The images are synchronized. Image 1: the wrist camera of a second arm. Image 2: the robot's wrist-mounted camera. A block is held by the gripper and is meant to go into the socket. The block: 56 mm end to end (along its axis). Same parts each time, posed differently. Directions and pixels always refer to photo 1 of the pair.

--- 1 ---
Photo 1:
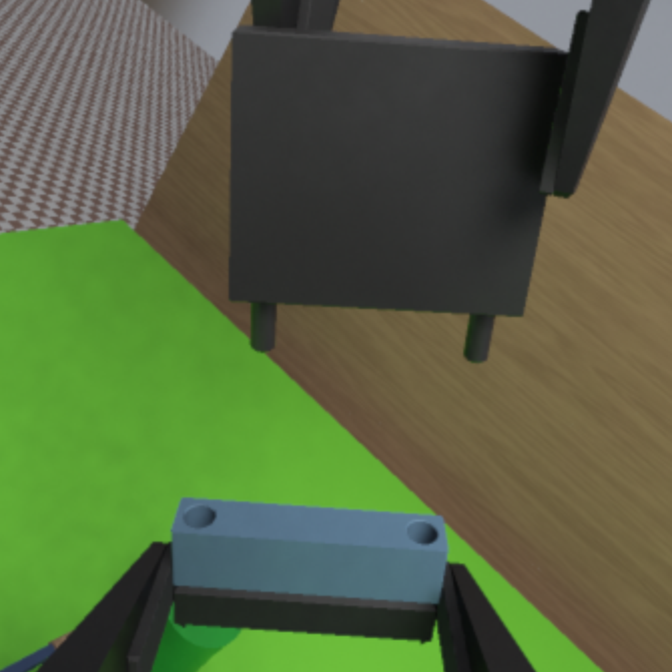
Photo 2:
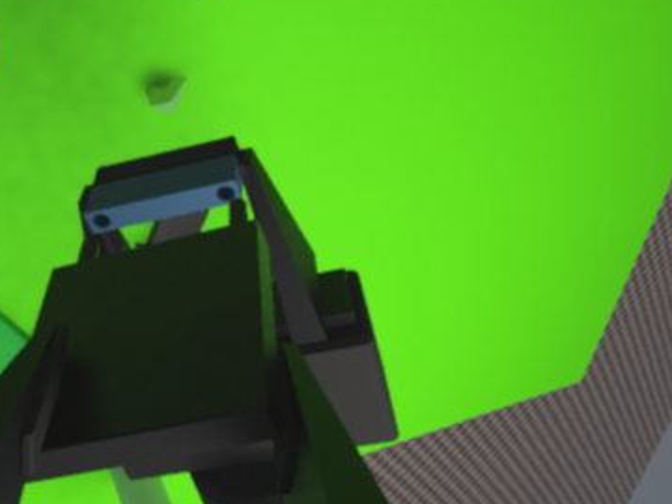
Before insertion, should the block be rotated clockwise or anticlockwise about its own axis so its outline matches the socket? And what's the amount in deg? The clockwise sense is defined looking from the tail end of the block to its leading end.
clockwise, 2.4°
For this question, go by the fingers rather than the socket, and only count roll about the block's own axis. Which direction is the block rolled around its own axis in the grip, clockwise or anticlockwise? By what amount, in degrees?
anticlockwise, 24.7°
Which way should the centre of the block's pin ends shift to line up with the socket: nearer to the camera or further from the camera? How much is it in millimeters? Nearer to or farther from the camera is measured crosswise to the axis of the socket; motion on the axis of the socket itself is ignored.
nearer, 17 mm
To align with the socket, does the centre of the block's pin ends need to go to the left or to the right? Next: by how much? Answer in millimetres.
left, 8 mm
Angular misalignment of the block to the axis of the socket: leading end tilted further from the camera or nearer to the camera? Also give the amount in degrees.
0.0°
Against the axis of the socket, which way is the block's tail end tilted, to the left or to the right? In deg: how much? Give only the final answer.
0.0°

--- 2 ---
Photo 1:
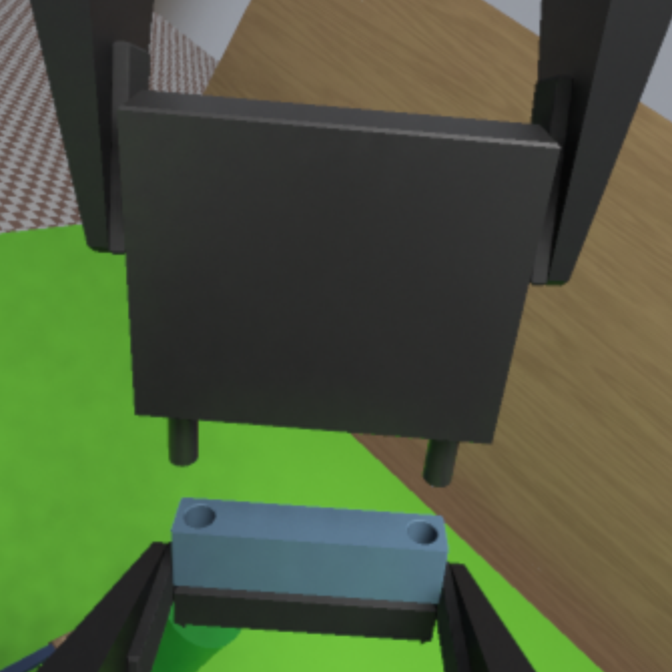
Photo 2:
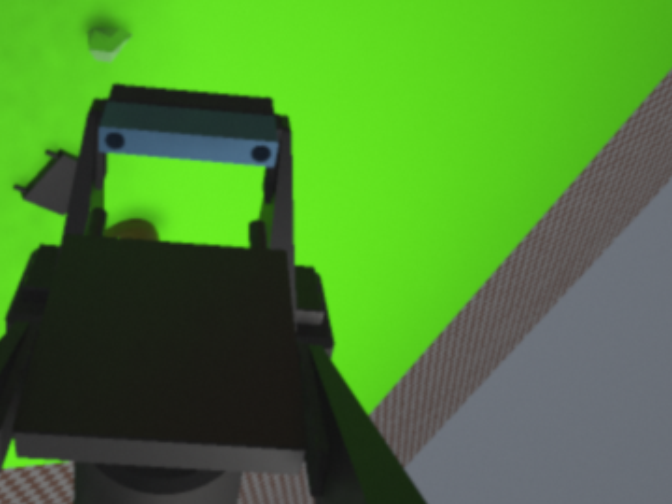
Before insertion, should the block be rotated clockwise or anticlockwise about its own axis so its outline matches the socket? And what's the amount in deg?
0.0°
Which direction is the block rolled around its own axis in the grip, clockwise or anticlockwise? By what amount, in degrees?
0.0°
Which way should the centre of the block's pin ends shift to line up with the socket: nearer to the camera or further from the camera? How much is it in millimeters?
further, 8 mm
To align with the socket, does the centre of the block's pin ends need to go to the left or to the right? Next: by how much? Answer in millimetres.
right, 1 mm
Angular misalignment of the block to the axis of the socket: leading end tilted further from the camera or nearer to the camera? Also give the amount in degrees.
further, 2.9°
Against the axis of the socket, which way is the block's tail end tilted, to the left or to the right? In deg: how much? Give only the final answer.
right, 0.7°

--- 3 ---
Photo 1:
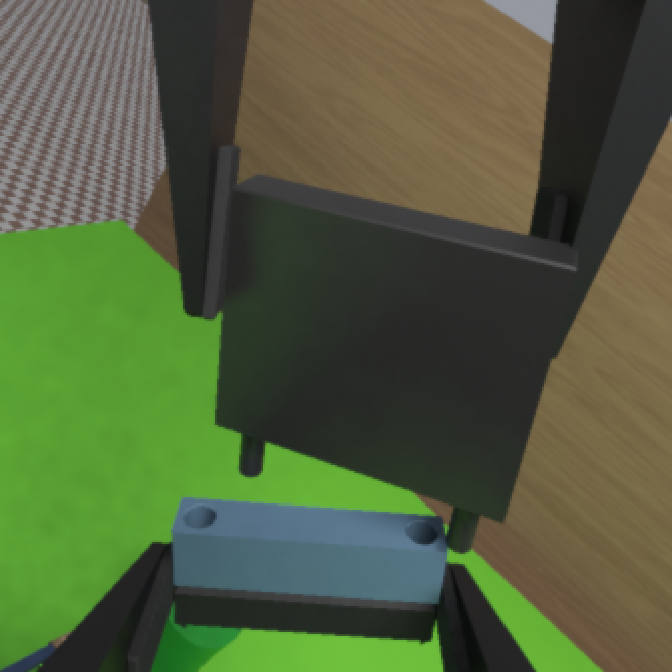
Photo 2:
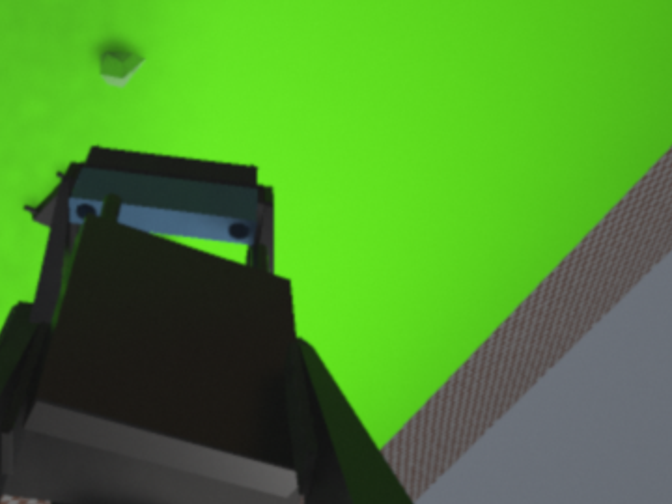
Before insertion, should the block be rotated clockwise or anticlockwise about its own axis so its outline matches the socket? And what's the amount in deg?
anticlockwise, 18.0°
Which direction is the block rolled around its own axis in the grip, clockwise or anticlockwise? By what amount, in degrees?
clockwise, 18.0°
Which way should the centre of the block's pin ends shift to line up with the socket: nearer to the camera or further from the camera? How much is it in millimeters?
nearer, 3 mm
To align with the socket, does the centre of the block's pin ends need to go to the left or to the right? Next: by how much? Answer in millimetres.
left, 7 mm
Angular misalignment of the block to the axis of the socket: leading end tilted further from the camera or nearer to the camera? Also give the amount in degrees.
further, 0.1°
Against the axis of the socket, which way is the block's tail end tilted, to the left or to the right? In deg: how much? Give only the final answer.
right, 3.1°

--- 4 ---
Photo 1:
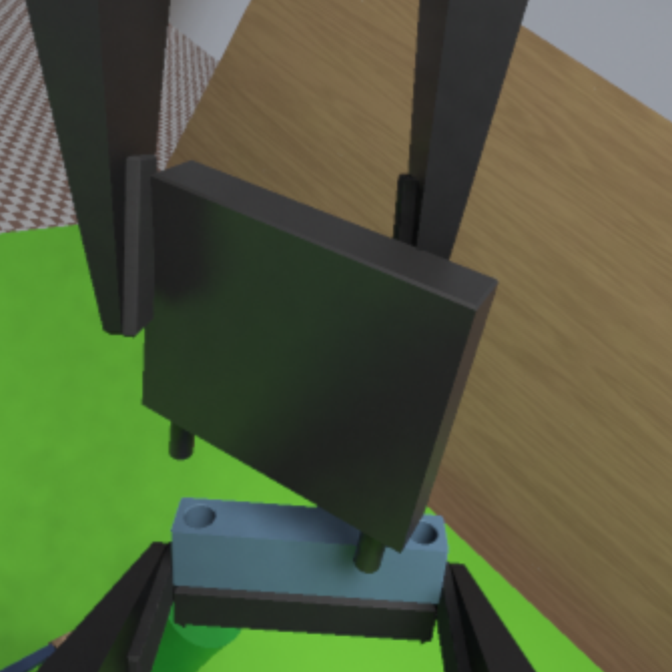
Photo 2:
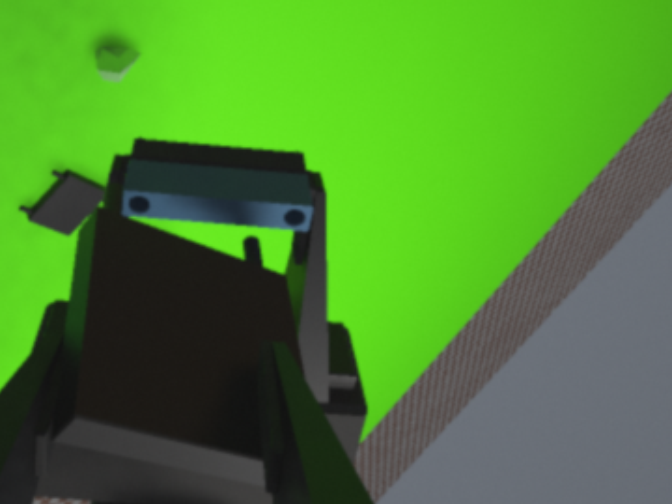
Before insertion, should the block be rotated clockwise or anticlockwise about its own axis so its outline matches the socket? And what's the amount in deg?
anticlockwise, 27.4°
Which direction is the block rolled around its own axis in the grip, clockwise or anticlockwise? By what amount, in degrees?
clockwise, 27.7°
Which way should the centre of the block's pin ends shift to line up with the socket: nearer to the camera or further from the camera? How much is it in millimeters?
nearer, 1 mm
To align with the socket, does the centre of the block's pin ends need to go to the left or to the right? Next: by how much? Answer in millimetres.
right, 8 mm
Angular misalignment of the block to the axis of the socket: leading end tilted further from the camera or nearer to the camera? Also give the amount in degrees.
further, 5.7°
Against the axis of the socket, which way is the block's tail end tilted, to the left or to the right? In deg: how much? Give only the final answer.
right, 5.1°

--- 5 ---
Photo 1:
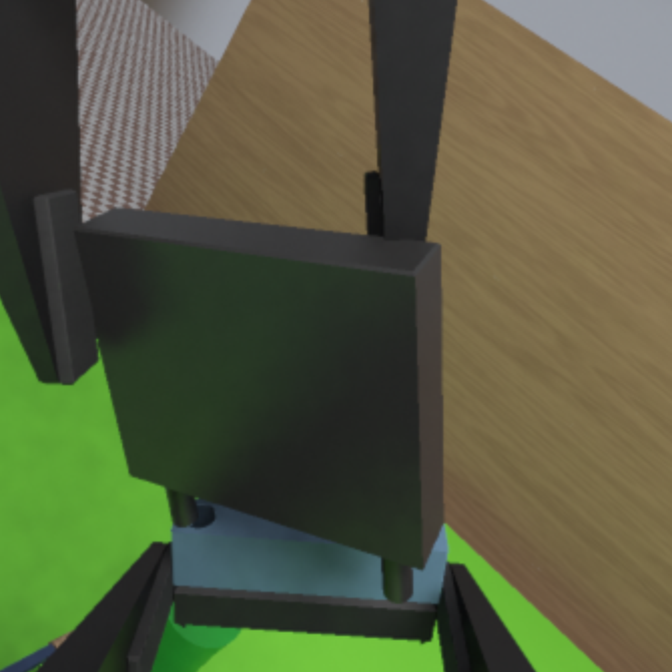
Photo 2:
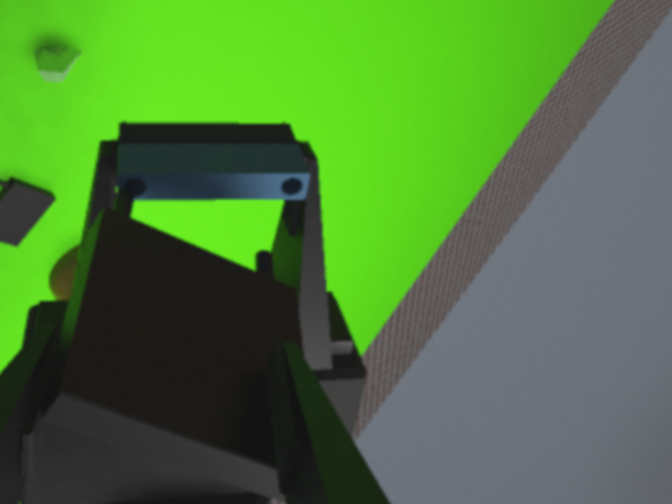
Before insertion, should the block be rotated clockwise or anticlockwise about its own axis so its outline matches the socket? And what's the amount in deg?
anticlockwise, 24.4°
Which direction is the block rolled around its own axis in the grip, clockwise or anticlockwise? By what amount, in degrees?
clockwise, 24.4°
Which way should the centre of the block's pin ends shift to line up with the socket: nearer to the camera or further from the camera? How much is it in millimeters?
further, 10 mm
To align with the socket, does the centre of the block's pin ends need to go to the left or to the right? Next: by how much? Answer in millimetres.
right, 4 mm
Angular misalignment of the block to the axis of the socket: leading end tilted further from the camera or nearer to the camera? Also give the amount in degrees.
further, 0.6°
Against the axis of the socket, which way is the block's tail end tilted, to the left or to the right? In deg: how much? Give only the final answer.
left, 8.1°
